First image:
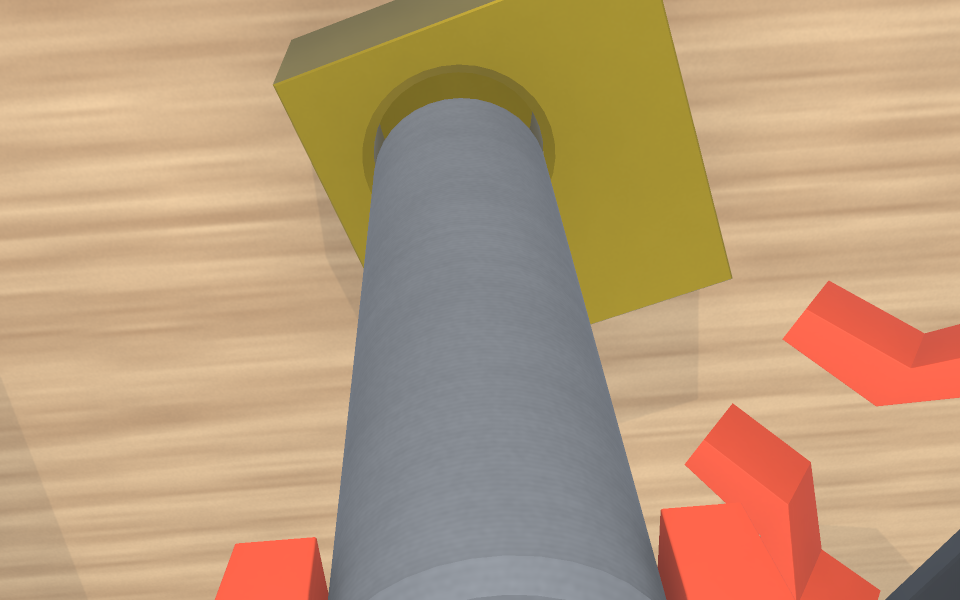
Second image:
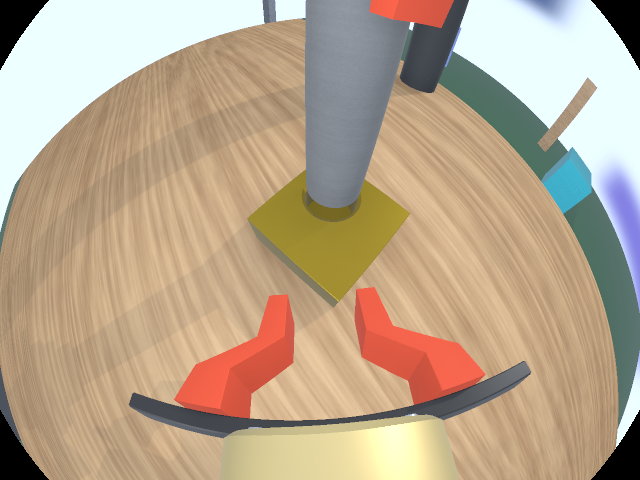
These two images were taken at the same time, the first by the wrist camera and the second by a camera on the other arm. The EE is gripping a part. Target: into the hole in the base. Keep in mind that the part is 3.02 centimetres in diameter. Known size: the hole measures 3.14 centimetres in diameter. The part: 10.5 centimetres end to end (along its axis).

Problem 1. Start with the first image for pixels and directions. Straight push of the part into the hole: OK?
Yes. It's lined up and straight, so guide it straight in.
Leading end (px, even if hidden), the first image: (460, 176)
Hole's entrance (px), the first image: (459, 159)
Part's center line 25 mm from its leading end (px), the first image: (465, 243)
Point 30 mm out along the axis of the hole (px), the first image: (465, 235)
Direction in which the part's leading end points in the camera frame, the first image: [-0.05, -0.52, 0.85]
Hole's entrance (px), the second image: (331, 195)
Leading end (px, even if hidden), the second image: (333, 187)
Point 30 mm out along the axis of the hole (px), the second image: (337, 160)
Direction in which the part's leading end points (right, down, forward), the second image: [-0.04, 0.39, 0.92]
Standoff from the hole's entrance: 8.2 mm
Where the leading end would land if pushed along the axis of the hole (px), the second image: (332, 195)
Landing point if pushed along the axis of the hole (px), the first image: (459, 158)
